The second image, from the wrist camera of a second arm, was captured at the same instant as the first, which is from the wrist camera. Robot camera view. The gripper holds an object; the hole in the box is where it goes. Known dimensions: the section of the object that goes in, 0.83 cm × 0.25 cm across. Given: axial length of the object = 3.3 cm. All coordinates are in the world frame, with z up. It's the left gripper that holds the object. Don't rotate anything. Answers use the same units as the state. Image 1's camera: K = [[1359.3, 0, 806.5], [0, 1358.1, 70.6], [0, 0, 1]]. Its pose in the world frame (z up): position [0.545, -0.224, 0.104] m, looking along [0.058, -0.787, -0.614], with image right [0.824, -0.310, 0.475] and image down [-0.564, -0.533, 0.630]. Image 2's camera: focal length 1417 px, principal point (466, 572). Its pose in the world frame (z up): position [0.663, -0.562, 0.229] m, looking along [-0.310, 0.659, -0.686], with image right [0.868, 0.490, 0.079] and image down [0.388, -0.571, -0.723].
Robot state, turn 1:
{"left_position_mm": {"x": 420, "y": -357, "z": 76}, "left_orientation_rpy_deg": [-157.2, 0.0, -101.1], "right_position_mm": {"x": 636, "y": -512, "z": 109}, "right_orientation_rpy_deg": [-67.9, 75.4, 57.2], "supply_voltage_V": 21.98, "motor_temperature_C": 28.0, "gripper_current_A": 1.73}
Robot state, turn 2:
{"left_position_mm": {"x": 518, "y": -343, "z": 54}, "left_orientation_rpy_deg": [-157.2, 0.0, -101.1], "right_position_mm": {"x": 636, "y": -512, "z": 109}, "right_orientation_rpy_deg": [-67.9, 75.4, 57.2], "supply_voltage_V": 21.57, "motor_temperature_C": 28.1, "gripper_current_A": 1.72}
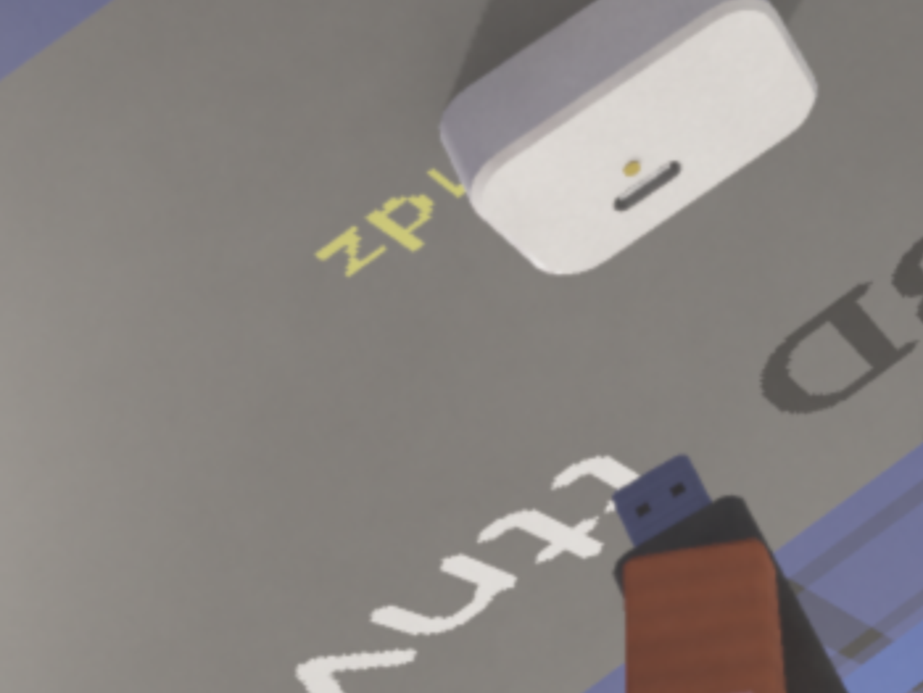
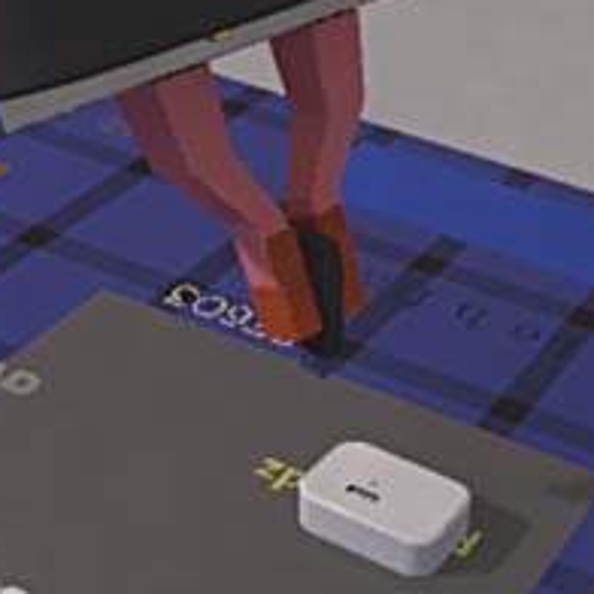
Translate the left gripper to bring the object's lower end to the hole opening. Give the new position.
{"x": 532, "y": -343, "z": 25}
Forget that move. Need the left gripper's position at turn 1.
{"x": 420, "y": -357, "z": 76}
